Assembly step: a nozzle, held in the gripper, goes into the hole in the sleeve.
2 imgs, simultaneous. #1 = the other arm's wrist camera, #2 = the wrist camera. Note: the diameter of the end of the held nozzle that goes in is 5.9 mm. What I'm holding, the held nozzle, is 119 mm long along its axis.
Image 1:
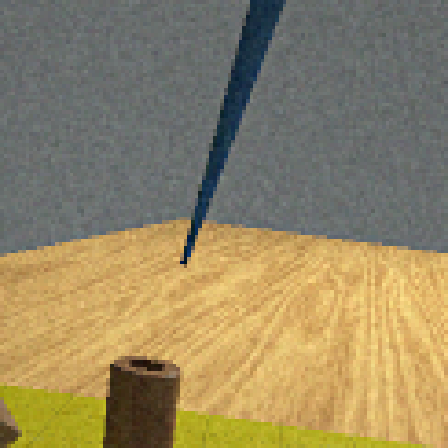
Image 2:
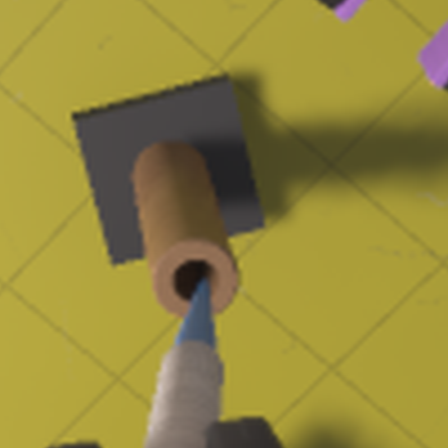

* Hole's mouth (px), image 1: (146, 365)
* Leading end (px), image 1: (183, 265)
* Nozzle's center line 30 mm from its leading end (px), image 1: (243, 76)
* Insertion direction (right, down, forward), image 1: [-0.11, 0.95, 0.29]
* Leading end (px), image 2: (204, 283)
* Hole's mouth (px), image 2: (195, 281)
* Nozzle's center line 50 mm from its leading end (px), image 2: (192, 367)
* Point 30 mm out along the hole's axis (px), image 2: (214, 359)
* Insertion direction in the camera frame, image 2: [0.10, -0.34, 0.94]
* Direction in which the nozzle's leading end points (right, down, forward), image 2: [0.22, -0.18, 0.96]
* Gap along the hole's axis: 19 mm
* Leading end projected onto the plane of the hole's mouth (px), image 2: (193, 239)
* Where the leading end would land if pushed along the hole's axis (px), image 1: (170, 375)
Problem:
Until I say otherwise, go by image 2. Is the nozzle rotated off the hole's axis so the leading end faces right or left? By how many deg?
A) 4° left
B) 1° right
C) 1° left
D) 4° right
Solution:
D
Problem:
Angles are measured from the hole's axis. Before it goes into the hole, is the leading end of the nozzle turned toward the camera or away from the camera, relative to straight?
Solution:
away
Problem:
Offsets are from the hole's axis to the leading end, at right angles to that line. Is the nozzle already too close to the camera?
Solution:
Yes
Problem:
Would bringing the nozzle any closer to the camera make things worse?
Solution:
Yes
